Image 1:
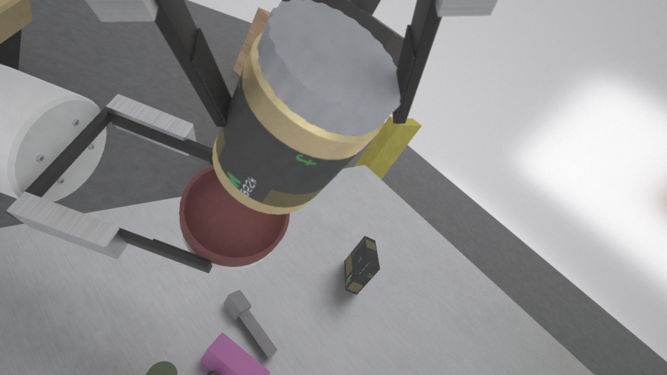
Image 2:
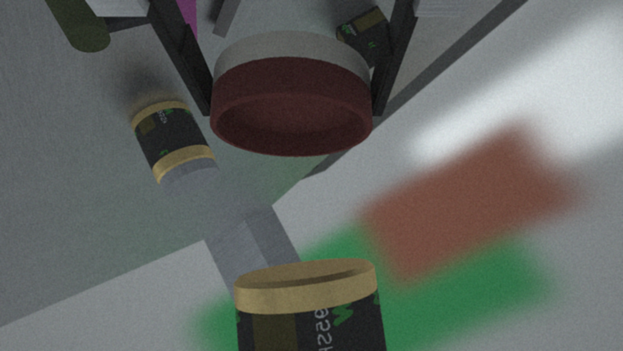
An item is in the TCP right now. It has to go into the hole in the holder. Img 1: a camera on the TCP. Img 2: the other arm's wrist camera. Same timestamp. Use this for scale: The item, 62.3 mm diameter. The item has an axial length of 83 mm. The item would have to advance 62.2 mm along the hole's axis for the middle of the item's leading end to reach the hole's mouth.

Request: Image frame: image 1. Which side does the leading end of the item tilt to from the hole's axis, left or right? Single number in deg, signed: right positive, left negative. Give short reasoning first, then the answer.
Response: Leading end at (268, 165)
50 mm back along its center line: (305, 109)
If it were straight, that would be at (292, 112)
The difference has a component of 10.9 px right
At about 2.26 px/mm, that's 10.9 / 2.26 = 4.8 mm
Its back end leans asin(4.8 / 50) = 6° that way, so its leading end points left
Answer: -6
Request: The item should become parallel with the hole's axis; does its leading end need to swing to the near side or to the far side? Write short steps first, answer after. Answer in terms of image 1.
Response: If it were straight, the item would be seen about 31° from end-on
It's seen about 38° from end-on
Its back end leans 38 - 31 = 7° to the far side, so its leading end points to the near side
Answer: Far side
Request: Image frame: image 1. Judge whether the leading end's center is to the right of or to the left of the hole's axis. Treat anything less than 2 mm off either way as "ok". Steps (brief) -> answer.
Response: Leading end at (268, 165), hole at (238, 208)
Gap along the axis ≈ 62.2 mm
Pushed straight in, it lands at (250, 205)
Its miss has a component of 10.1 px right
Scale that way ≈ 1.43 px/mm
Offset = 10.1 / 1.43 = 7.1 mm
Answer: Right
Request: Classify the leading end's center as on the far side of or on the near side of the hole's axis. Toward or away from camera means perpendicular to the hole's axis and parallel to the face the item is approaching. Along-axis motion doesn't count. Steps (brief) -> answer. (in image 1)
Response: Image 1: leading end at (268, 165), hole at (238, 208)
Image 2: leading end at (303, 268), hole at (292, 133)
Let g be the gap along the axis, d the offset away from image 1's camera, and s the offset to the right in image 1
s ≈ 7.0 mm
In image 1 it looks 28.4 mm out along the axis: 0.38 g + 0.92 d - 0.03 s = 28.4
In image 2 it looks 60.1 mm out along the axis: 0.93 g - 0.05 d + 0.37 s = 60.1
Solving: g = 62.1 mm, d = 5.4 mm
Answer: Far side
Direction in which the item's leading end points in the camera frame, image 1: [-0.48, 0.47, 0.74]
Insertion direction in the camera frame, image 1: [-0.38, 0.41, 0.83]
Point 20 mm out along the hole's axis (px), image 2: (291, 173)
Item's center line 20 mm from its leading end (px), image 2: (309, 315)
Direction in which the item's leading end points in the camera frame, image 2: [-0.12, -0.98, 0.16]
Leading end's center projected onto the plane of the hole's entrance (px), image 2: (304, 138)
